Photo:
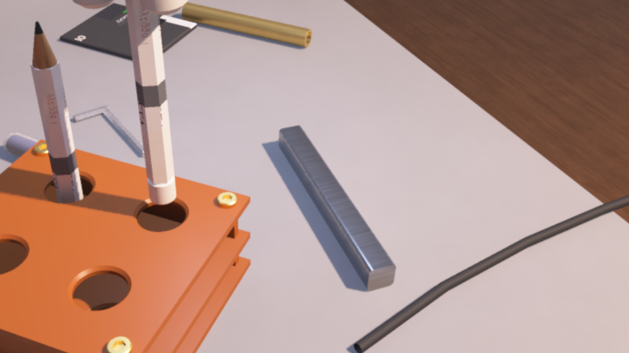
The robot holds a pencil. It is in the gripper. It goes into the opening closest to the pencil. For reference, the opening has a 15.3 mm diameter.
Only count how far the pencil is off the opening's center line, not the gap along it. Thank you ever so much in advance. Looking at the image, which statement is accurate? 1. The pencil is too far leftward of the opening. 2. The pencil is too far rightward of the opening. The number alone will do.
2
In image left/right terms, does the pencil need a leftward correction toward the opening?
Yes
